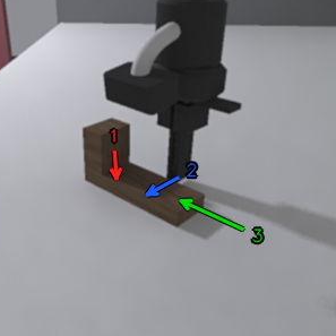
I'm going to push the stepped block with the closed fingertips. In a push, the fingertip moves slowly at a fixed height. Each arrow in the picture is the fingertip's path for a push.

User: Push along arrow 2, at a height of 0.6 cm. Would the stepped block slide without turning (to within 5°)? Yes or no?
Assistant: No
